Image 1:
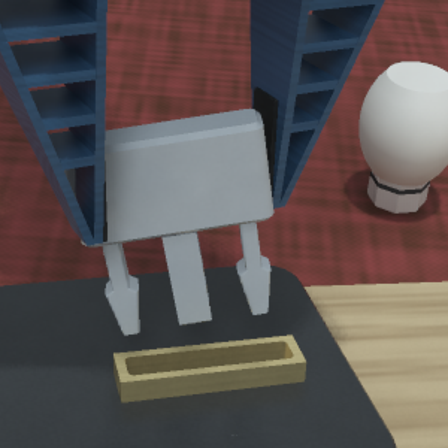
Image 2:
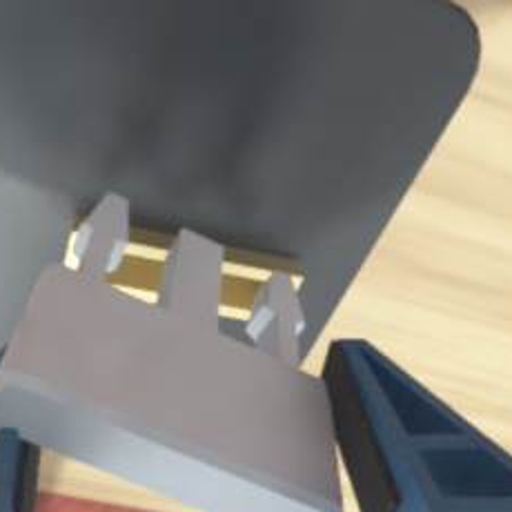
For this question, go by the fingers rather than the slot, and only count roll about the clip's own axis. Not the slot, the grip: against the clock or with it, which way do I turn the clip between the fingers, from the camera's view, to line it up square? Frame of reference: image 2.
against
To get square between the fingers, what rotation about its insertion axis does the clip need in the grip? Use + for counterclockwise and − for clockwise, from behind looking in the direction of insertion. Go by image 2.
23°
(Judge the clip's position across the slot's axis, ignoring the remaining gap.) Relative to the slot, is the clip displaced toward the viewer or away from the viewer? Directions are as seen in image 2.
Toward the viewer
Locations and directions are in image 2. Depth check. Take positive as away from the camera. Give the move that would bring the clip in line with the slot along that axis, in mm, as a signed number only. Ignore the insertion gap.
+8.8
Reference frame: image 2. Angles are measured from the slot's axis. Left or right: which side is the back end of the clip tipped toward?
Left
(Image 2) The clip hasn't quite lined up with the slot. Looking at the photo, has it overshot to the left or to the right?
It has overshot to the right.
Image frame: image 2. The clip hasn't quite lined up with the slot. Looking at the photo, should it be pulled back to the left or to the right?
It should be pulled back to the left.
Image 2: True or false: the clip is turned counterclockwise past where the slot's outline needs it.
False
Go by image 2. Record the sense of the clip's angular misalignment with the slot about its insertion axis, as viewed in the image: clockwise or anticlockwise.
clockwise
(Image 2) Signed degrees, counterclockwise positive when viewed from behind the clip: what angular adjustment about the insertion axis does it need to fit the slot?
+9
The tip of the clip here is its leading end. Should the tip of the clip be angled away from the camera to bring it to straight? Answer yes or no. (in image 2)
no
